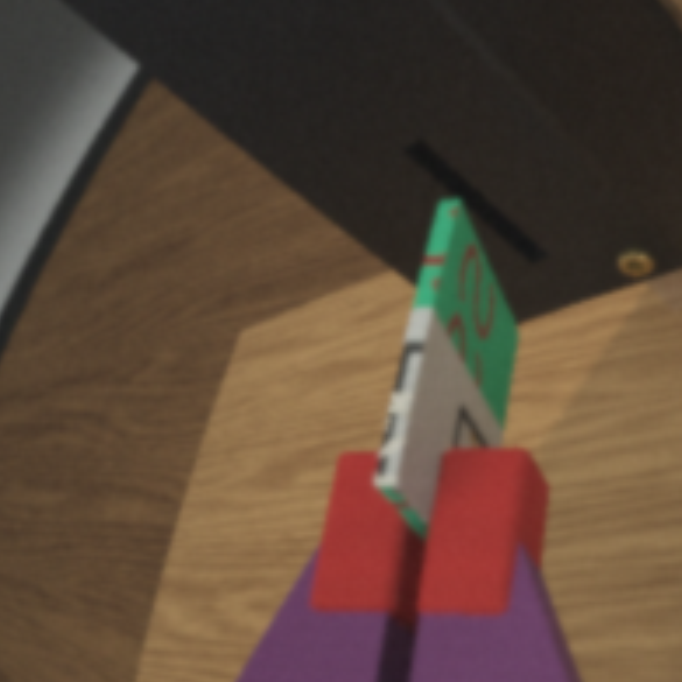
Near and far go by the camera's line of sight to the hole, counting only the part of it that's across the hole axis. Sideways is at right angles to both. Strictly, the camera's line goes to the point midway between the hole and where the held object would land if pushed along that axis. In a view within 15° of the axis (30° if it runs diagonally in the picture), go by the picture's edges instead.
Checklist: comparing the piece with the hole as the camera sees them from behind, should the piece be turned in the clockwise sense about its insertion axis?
No
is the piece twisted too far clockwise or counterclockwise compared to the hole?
clockwise
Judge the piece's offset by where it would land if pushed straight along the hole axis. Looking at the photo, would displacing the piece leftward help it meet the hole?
Yes
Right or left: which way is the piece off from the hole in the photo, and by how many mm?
Right, 2 mm
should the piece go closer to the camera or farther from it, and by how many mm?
farther from the camera, 7 mm
